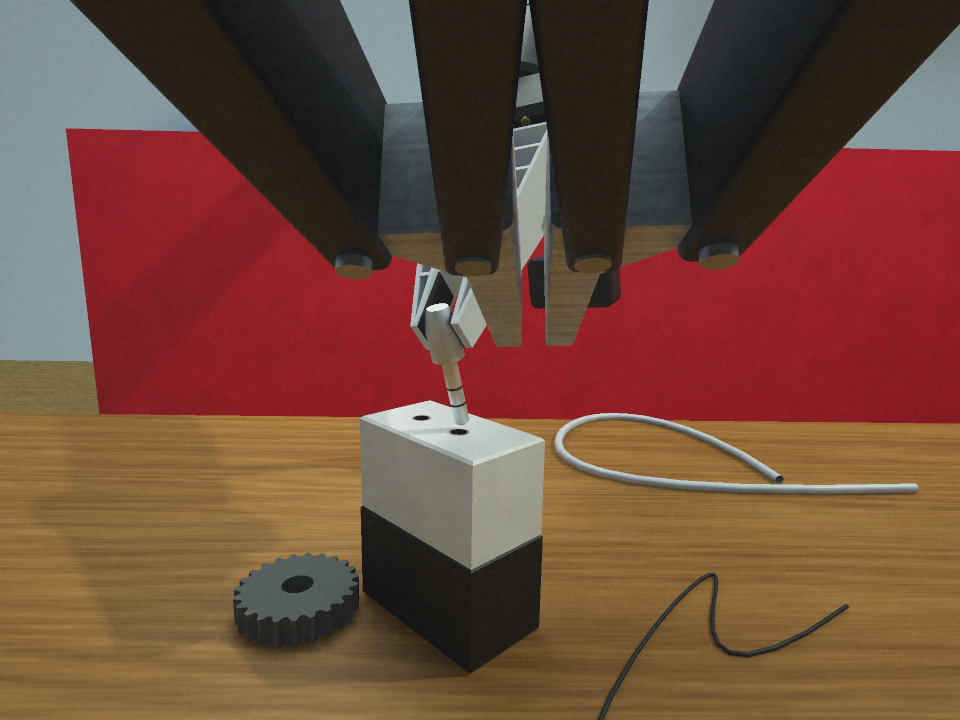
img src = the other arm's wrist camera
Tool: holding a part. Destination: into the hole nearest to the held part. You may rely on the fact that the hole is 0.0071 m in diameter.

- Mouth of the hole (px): [458, 432]
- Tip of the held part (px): [462, 422]
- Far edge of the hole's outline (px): [458, 429]
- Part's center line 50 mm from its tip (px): [438, 311]
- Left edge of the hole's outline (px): [450, 431]
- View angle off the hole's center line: 71 degrees
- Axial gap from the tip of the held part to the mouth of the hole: 3.1 mm
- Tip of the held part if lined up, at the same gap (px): [458, 424]
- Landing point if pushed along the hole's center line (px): [462, 429]

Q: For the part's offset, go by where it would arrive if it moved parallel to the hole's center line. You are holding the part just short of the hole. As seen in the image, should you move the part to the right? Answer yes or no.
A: No

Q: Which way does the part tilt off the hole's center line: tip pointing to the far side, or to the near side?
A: Far side

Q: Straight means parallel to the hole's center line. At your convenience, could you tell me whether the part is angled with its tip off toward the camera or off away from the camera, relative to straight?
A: Away

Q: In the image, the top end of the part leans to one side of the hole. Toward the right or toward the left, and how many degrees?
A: Toward the left, 11°

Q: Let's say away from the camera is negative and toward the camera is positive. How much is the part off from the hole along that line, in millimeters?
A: -3.0 mm

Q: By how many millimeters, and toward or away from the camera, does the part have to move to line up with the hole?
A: 3.0 mm toward the camera.
